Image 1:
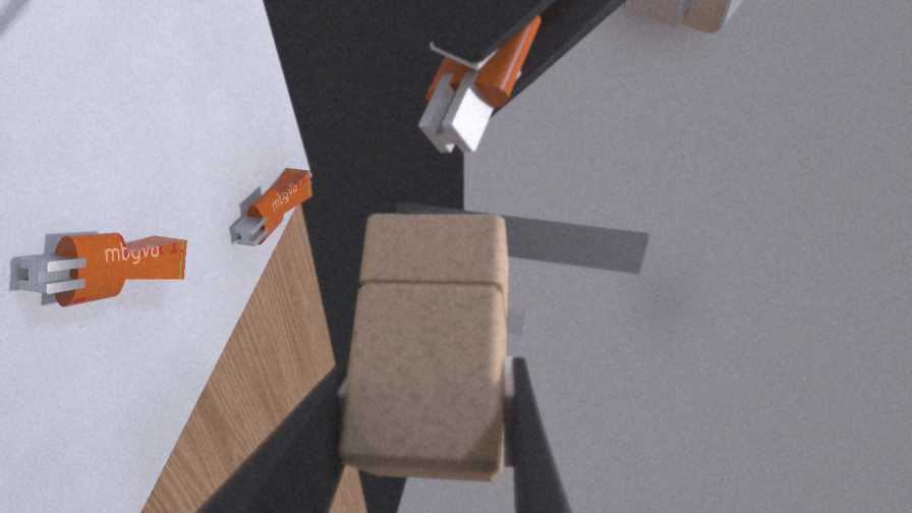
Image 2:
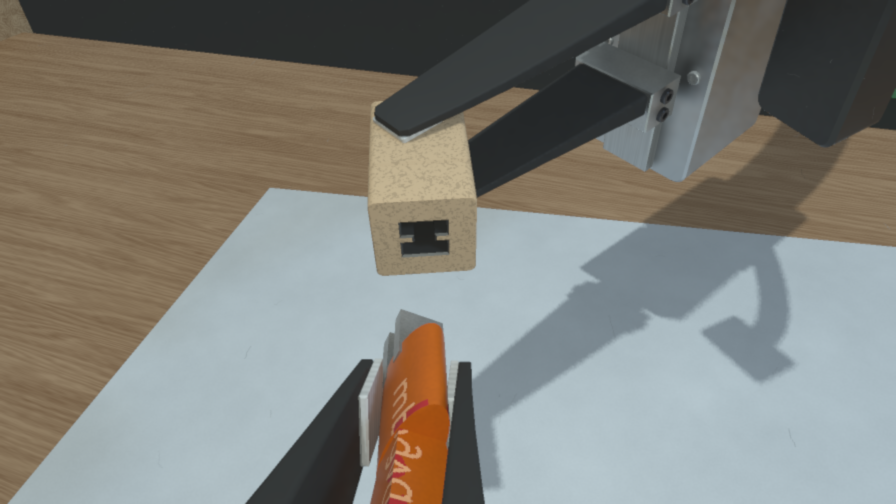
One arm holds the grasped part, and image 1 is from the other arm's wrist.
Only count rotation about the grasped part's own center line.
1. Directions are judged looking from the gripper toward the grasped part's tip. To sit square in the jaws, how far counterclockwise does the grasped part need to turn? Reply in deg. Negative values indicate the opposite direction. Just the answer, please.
24.3

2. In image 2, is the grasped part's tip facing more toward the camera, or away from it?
Away

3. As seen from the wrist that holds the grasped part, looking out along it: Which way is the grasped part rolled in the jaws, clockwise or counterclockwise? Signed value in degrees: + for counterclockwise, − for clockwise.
-24.3

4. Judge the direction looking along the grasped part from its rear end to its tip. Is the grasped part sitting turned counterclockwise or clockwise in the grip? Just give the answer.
Clockwise
